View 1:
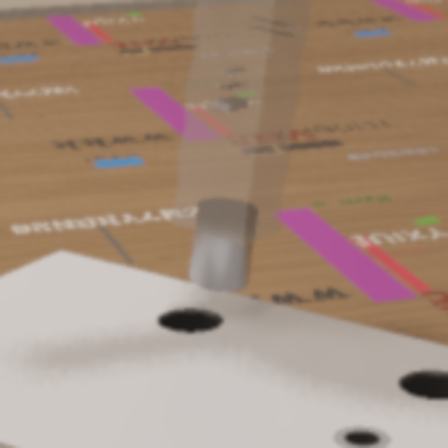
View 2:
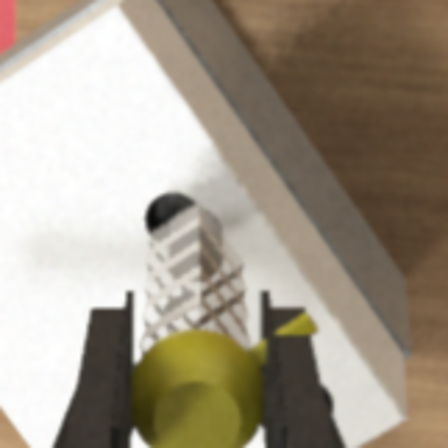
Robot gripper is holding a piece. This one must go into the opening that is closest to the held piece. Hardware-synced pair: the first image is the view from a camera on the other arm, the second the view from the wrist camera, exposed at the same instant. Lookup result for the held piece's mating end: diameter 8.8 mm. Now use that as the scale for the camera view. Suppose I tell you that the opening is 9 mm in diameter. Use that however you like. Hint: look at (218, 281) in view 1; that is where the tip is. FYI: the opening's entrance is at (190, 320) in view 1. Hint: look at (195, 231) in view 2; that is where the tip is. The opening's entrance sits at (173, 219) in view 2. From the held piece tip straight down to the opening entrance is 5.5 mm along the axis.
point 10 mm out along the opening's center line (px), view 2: (165, 239)
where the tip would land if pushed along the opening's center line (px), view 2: (199, 220)

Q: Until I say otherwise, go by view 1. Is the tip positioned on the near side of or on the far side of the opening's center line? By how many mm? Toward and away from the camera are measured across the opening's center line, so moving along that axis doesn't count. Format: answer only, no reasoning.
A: far side, 1.6 mm

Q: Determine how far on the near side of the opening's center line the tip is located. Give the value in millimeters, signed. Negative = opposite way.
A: -1.6
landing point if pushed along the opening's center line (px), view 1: (218, 316)

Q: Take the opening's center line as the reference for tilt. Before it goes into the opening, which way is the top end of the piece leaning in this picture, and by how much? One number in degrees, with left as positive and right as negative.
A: -6°

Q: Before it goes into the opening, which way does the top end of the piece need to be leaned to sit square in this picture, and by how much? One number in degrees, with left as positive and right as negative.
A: 6°
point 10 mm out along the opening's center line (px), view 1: (190, 256)
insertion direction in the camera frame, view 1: [0.01, 0.93, 0.37]
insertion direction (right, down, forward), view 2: [0.11, -0.20, 0.97]

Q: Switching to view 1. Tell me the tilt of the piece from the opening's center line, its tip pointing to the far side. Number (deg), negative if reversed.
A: -1
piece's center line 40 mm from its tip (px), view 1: (253, 9)

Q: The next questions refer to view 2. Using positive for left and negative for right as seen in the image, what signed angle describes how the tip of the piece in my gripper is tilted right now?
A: 6°

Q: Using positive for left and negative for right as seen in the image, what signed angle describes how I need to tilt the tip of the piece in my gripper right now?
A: -6°
